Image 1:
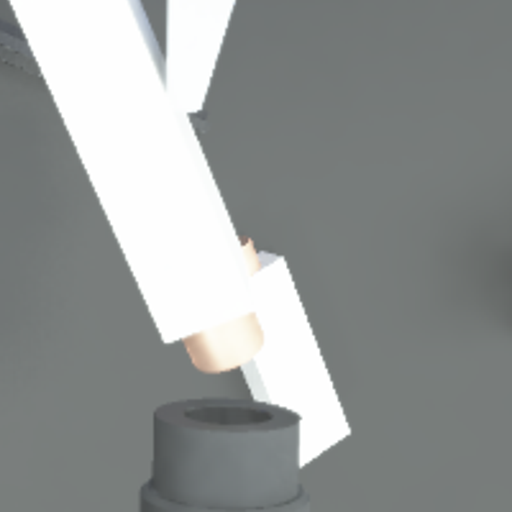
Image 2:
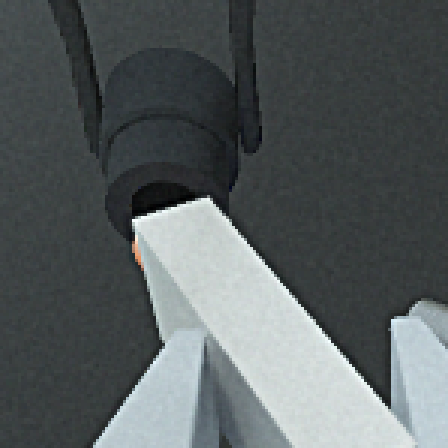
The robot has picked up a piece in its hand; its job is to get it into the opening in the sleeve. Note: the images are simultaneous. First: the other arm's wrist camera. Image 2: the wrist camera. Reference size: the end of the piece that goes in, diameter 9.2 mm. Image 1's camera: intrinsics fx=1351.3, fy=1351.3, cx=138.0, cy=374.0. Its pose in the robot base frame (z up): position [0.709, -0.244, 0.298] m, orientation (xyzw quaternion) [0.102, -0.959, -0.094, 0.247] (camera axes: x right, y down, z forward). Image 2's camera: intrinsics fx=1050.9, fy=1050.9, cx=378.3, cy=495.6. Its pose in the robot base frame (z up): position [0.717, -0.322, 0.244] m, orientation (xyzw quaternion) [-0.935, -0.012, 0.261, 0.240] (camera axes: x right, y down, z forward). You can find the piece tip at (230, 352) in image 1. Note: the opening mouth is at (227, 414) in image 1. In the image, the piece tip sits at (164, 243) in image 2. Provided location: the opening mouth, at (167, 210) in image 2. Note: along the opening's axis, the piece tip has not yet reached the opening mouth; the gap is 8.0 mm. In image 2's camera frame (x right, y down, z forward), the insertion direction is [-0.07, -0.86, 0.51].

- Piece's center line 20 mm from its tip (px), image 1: (167, 206)
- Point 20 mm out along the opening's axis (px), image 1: (233, 251)
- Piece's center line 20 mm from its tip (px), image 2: (214, 311)
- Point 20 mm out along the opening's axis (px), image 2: (163, 314)
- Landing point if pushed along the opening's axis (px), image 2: (166, 202)
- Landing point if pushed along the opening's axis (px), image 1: (228, 417)

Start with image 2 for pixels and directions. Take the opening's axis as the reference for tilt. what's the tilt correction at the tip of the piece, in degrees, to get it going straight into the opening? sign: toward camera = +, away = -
+20°

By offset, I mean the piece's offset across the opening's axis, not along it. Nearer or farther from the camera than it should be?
nearer

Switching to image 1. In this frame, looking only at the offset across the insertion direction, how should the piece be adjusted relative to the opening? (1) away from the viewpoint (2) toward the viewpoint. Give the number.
1

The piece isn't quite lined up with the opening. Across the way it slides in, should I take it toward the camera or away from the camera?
away
